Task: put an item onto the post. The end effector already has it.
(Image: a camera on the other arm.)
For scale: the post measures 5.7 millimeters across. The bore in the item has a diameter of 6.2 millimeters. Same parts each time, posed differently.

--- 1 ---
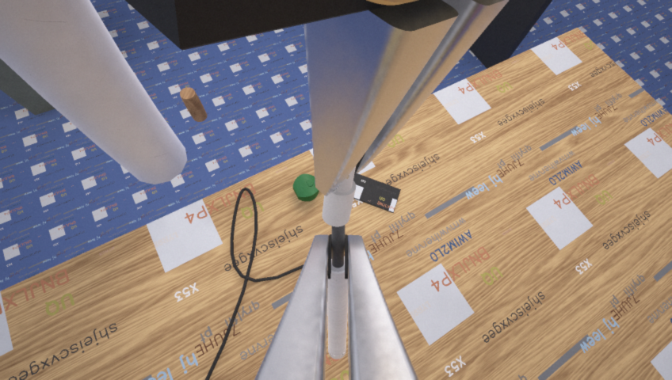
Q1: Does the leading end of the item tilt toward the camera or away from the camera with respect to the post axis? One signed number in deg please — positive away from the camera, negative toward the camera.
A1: 5
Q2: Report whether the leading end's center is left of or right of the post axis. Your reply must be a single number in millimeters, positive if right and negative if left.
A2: -1.1
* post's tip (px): [338, 226]
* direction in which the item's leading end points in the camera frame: [-0.13, 0.72, 0.69]

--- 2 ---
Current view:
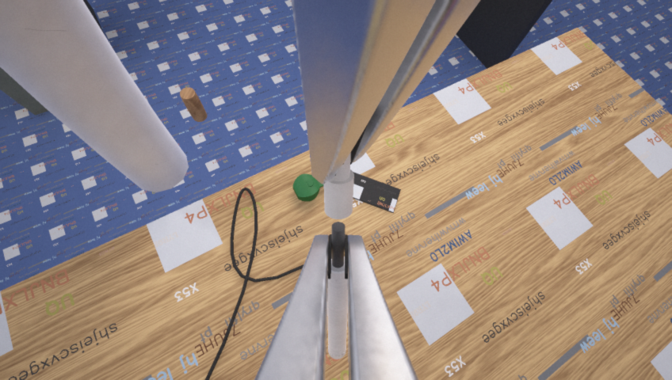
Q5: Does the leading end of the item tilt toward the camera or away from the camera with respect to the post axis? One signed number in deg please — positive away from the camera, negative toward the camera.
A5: 0
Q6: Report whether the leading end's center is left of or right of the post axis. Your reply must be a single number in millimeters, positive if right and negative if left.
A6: 0.0
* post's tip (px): [338, 226]
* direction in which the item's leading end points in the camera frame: [-0.02, 0.78, 0.63]

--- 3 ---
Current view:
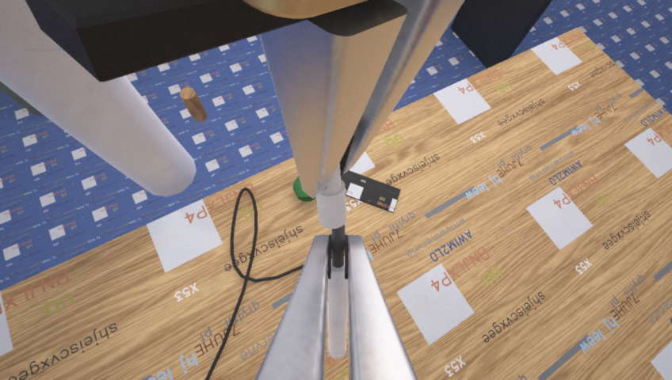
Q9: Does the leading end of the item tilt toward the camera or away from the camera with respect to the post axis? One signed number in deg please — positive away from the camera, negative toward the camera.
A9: 2
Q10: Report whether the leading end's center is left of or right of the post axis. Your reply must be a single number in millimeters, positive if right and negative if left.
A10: -2.2
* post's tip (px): [338, 226]
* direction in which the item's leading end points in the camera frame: [0.04, 0.76, 0.65]

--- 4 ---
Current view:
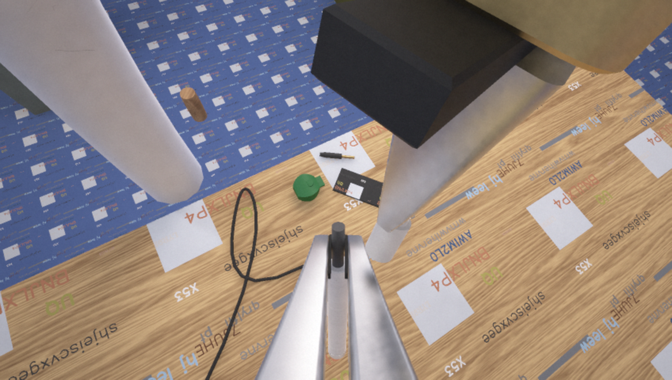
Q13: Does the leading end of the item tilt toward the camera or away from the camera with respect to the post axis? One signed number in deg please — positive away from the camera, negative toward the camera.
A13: -3
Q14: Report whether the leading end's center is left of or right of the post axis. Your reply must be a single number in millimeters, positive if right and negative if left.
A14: 16.6
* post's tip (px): [338, 226]
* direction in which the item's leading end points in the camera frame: [-0.29, 0.76, 0.58]
